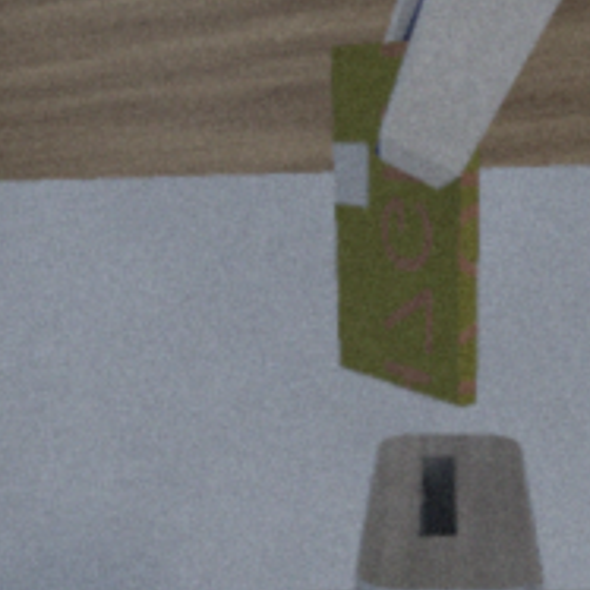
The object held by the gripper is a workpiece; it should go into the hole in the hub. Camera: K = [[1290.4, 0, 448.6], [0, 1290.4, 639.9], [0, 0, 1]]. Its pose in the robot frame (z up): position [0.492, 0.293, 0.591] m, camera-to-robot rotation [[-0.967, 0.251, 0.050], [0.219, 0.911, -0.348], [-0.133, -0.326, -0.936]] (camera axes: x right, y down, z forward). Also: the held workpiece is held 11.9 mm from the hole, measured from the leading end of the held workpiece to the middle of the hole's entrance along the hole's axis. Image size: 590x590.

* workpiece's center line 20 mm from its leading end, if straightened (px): (400, 179)
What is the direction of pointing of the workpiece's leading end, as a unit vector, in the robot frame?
[0.26, 0.71, -0.66]
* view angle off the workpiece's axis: 79 degrees
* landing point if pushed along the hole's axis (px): (405, 494)
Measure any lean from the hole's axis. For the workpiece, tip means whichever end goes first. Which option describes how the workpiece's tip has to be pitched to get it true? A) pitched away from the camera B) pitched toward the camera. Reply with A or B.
A
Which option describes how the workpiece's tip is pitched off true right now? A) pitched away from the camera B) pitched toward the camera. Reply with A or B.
B
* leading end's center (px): (403, 385)
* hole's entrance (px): (438, 492)
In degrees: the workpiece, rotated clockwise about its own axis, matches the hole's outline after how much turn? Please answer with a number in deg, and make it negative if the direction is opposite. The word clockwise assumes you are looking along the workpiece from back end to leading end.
33
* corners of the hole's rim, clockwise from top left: (423, 455), (455, 455), (457, 536), (418, 536)
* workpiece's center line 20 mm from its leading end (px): (401, 178)
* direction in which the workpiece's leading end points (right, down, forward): [-0.01, 0.92, 0.38]
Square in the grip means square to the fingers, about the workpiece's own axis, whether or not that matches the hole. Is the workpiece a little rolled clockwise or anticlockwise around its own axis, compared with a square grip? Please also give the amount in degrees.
25 degrees anticlockwise
